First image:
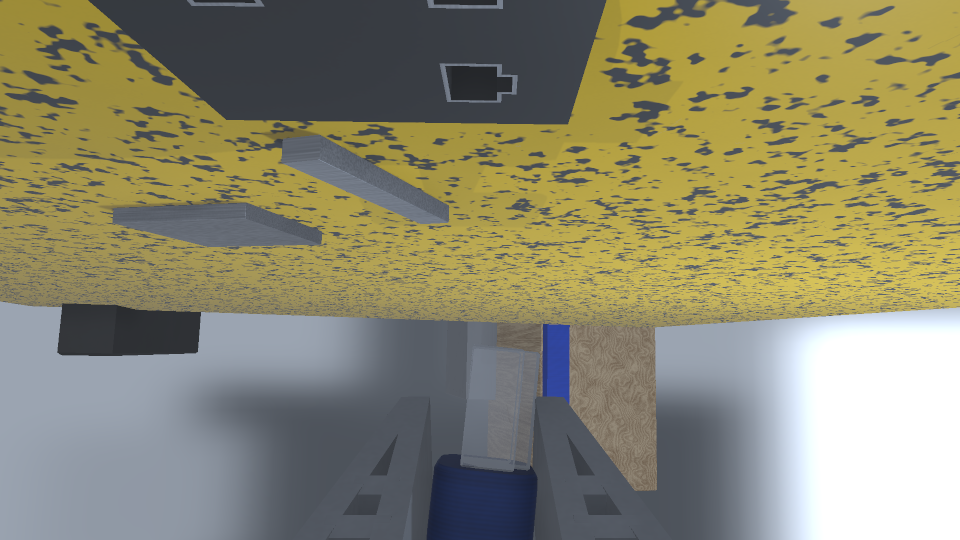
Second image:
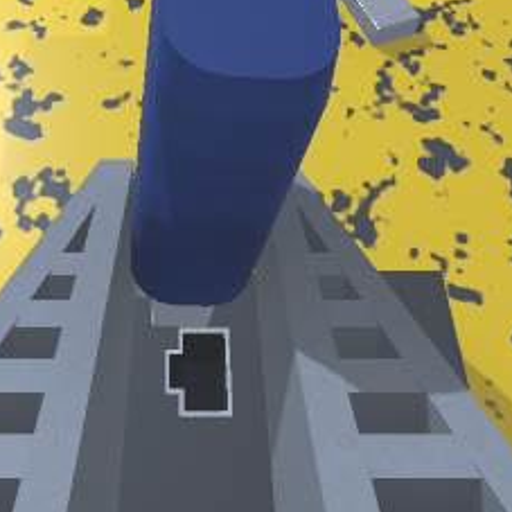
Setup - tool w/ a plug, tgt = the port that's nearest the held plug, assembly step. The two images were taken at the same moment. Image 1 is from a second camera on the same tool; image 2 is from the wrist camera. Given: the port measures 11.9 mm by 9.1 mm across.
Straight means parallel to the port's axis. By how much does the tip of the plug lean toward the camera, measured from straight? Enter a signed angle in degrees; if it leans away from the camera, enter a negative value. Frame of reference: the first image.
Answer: -2°

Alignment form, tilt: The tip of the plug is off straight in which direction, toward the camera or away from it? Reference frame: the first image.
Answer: The tip is off straight by 2° away from the camera.

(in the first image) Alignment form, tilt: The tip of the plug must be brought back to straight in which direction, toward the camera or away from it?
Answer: The tip must be brought back 2° toward the camera.

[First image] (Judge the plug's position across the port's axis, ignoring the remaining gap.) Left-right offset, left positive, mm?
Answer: -4 mm

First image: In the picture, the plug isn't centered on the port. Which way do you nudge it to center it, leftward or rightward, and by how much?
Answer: Leftward, 4 mm

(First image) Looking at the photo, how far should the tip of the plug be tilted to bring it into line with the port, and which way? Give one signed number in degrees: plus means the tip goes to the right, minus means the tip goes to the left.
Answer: -5°
